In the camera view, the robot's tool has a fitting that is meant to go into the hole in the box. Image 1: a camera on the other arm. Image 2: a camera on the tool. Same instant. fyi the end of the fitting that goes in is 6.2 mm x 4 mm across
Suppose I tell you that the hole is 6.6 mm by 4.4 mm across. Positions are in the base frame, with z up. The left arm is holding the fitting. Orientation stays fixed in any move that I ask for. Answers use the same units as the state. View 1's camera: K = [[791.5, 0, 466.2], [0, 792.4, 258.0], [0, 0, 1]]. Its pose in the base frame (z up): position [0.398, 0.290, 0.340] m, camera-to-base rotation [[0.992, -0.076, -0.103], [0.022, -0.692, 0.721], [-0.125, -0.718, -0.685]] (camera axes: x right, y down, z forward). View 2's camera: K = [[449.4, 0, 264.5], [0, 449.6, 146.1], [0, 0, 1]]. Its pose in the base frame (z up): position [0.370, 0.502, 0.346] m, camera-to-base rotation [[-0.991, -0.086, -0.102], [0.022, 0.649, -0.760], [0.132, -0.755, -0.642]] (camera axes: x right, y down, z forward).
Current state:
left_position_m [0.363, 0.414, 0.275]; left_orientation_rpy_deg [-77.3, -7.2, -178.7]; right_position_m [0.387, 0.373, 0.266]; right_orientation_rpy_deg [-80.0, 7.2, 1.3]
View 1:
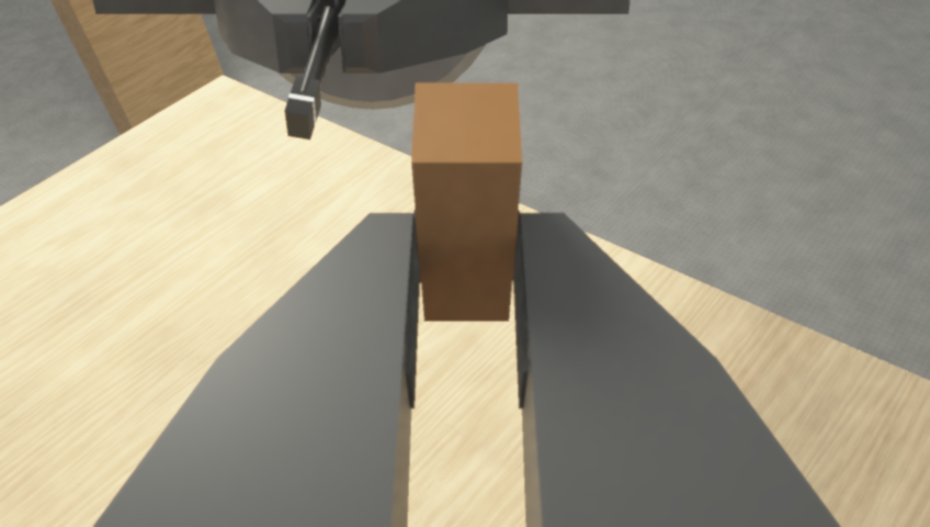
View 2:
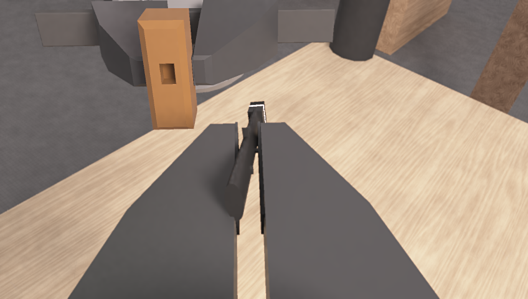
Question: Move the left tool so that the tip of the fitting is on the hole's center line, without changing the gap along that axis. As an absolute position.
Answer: [0.391, 0.413, 0.278]
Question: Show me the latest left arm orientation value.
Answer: [-77.3, -7.2, -178.7]
